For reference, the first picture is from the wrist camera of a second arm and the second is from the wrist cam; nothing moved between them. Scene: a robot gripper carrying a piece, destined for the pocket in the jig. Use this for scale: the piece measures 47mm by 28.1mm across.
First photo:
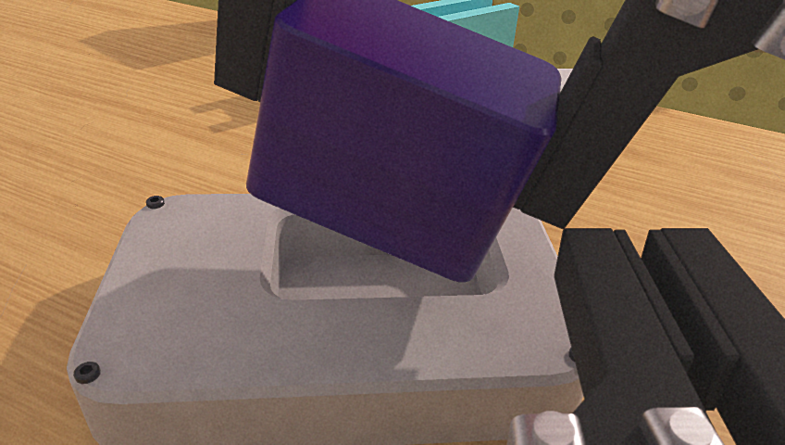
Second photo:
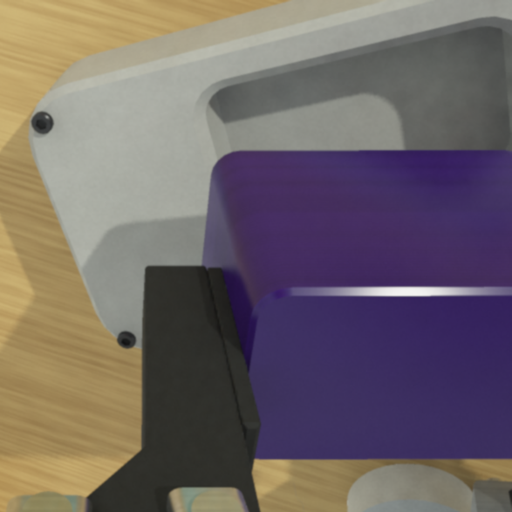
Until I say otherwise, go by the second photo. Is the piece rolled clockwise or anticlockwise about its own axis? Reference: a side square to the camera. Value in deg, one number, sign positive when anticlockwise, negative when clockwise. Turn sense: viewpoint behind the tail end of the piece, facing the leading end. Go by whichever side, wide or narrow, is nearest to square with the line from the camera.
-33

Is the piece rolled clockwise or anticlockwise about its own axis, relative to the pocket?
Clockwise

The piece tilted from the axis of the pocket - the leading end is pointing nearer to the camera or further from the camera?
Nearer

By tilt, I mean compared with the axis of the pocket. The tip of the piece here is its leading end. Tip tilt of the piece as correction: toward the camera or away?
As correction, the tip should be tilted 4° away from the camera.

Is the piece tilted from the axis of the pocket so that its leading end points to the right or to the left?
Left

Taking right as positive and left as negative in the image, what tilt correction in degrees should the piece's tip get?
14°

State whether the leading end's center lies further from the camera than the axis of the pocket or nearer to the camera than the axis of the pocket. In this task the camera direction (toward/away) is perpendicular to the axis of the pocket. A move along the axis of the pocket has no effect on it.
Further
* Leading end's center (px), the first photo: [374, 200]
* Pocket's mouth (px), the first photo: [383, 244]
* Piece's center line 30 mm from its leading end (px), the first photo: [421, 70]
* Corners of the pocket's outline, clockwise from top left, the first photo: [277, 207], [476, 204], [504, 287], [267, 293]
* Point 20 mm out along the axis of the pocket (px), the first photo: [386, 169]
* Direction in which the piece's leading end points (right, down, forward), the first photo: [-0.29, 0.72, 0.63]
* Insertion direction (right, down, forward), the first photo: [-0.04, 0.80, 0.59]
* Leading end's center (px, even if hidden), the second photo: [352, 228]
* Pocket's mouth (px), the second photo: [360, 147]
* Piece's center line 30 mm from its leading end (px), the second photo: [422, 357]
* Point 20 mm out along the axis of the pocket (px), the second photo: [365, 203]
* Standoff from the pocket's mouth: 16 mm
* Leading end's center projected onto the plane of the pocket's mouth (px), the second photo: [350, 181]
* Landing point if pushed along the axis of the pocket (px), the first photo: [373, 262]
